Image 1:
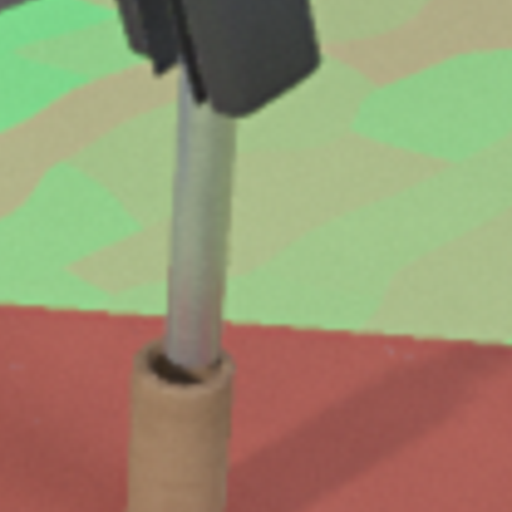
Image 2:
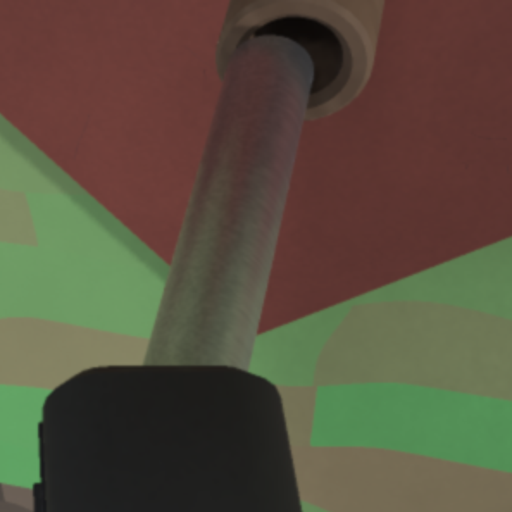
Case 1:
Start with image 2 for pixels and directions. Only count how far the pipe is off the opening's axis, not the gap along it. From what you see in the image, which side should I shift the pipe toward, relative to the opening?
The right

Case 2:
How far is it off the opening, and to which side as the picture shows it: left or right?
1.5 mm to the left

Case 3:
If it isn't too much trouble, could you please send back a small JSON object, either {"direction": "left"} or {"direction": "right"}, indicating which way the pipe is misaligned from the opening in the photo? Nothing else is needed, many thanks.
{"direction": "left"}
